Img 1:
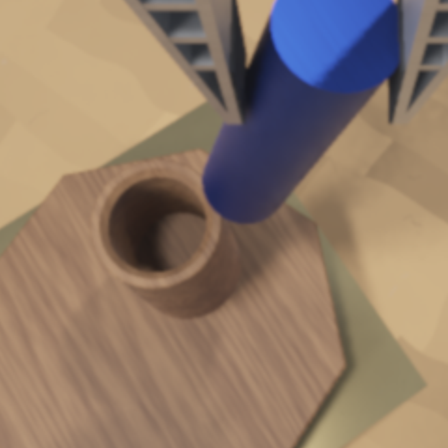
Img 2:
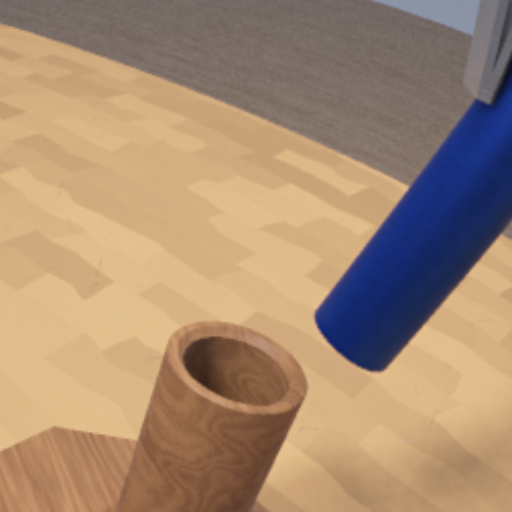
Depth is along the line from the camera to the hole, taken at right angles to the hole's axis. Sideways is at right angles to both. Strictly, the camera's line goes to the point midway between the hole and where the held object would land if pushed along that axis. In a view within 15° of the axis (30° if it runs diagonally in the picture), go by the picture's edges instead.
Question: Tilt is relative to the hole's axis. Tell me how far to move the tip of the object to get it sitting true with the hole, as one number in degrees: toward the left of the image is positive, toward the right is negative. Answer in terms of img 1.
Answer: -11.9°
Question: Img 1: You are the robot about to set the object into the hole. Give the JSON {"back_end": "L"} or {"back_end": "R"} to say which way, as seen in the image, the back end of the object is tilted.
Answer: {"back_end": "R"}
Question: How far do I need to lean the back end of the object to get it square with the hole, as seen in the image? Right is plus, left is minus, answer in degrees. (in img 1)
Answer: -11.9°
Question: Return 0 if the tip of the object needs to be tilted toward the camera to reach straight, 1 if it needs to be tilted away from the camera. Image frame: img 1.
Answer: 0
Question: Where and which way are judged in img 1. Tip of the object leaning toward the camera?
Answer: No
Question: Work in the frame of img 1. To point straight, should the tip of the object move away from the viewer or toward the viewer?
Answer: toward
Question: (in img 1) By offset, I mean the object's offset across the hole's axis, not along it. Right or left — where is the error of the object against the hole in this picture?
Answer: Right
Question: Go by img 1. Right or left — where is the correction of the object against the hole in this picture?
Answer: Left
